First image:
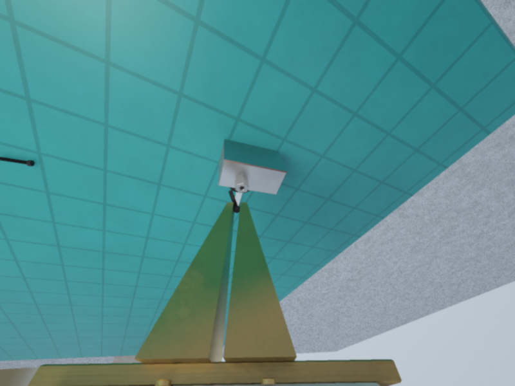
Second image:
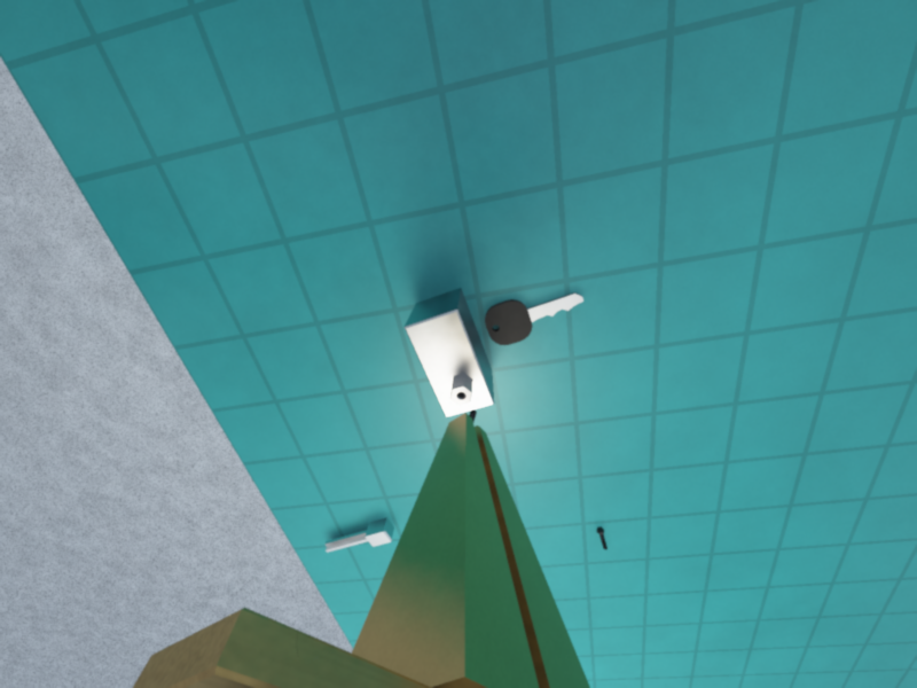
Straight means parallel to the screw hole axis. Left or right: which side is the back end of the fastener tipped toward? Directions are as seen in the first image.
Right
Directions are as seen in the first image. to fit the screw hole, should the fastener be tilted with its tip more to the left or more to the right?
right
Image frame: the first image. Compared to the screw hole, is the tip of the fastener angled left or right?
Left.
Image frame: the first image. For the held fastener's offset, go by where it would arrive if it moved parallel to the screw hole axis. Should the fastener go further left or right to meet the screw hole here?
right
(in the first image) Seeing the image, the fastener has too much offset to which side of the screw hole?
The left
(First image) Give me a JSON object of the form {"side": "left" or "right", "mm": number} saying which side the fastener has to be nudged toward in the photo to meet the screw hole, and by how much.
{"side": "right", "mm": 8.9}
